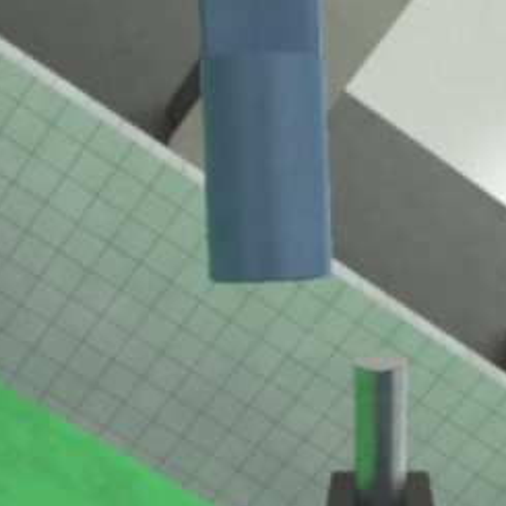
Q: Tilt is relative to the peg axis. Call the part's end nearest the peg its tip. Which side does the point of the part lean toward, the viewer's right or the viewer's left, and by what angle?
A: The viewer's right, 2°

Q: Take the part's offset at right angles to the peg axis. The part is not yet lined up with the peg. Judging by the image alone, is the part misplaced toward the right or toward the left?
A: Toward the left

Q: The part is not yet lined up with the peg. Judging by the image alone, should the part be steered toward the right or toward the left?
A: Toward the right

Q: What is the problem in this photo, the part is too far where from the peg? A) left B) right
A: A

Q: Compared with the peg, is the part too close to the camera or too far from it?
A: Too close

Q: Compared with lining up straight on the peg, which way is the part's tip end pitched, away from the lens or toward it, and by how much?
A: Toward the lens, 14°
